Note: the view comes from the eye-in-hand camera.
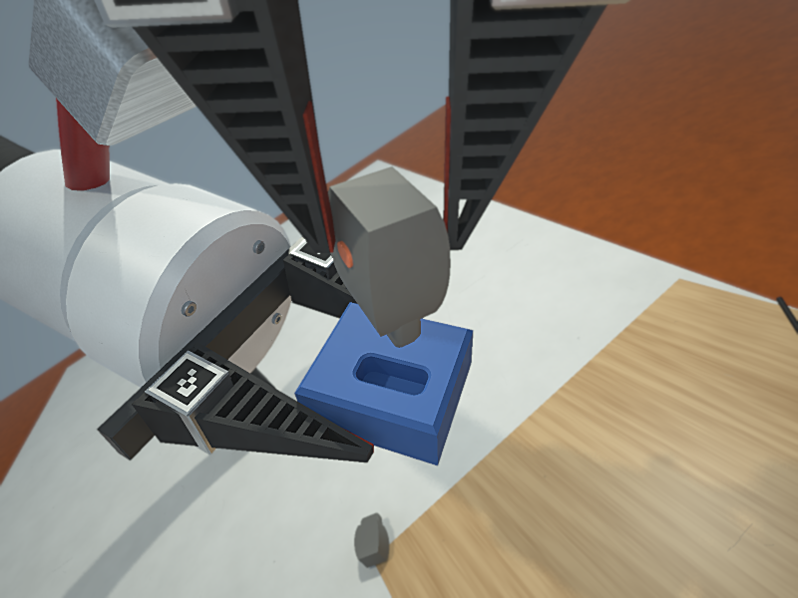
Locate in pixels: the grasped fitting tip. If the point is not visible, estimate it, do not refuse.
(392, 323)
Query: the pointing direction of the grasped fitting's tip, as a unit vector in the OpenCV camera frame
[0.05, 0.70, 0.71]
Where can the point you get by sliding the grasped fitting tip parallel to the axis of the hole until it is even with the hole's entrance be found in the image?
(398, 377)
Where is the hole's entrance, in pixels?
(391, 373)
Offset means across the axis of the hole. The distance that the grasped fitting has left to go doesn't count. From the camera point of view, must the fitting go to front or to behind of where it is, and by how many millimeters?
To behind, 2 mm
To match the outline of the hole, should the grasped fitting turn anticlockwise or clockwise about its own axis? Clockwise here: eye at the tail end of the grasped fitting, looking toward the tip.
anticlockwise
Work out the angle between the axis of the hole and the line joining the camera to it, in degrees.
36.5
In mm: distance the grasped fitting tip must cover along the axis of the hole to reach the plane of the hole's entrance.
24 mm
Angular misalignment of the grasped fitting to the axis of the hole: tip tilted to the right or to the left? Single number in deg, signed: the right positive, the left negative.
-1.2
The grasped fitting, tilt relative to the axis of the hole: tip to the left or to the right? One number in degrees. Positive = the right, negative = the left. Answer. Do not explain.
-1.2
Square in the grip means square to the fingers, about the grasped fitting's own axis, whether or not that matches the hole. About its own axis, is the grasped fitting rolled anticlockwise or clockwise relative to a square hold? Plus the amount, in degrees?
30.5° anticlockwise
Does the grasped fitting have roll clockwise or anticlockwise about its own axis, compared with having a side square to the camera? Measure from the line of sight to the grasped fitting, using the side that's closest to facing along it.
anticlockwise
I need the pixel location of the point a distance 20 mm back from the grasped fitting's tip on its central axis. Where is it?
(387, 266)
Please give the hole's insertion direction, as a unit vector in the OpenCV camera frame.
[0.07, 0.71, 0.70]
